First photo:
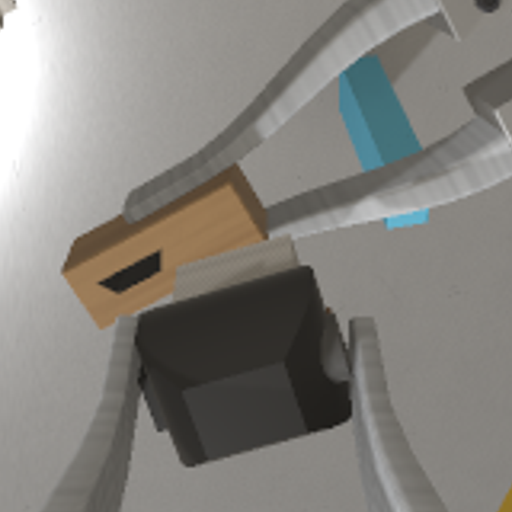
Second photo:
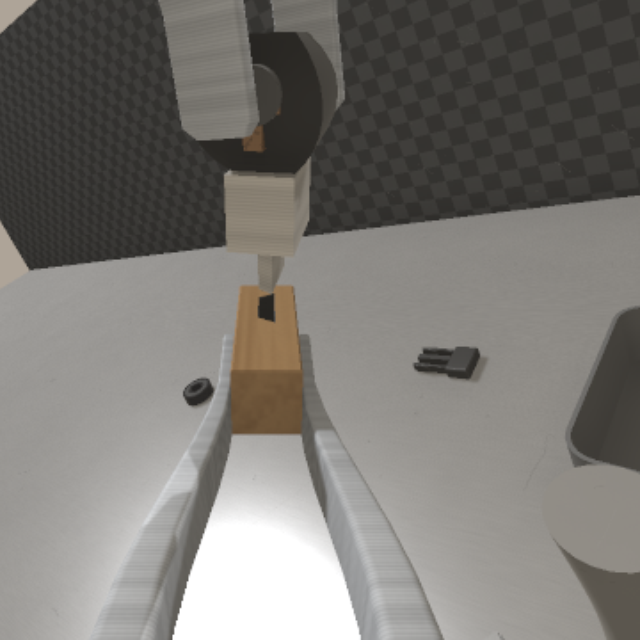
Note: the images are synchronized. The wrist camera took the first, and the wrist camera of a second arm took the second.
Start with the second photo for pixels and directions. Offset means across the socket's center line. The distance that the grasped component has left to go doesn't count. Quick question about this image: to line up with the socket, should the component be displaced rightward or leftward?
It should be displaced leftward.
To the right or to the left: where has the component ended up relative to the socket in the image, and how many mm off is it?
To the right, 1.0 mm
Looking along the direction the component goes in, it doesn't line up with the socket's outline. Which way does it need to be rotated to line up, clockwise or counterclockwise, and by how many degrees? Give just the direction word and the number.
counterclockwise 12
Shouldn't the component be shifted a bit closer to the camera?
No
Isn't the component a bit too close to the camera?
Yes
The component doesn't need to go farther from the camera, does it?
Yes, it does.
